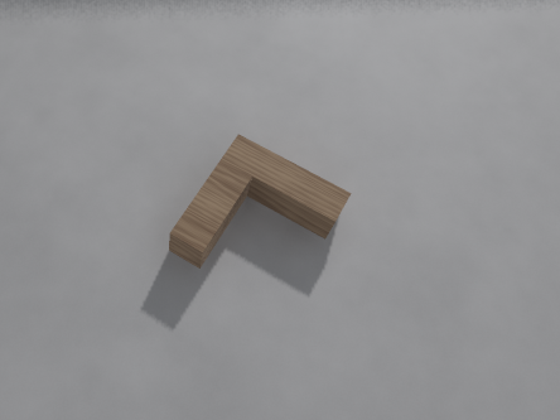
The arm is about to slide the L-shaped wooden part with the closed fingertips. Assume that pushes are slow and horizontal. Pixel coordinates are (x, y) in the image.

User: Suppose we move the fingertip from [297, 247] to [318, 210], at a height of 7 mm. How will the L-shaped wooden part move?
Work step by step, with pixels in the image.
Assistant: In the image, it goes mostly up.
The center of mass is at [251, 197]. Projected to the push's height, it's at [250, 201].
The push's line passes right of the center of mass.
Pushing up, right of the center of mass, turns it counterclockwise.
Answer: It slides, and turns counterclockwise by about 25° (seen from above).
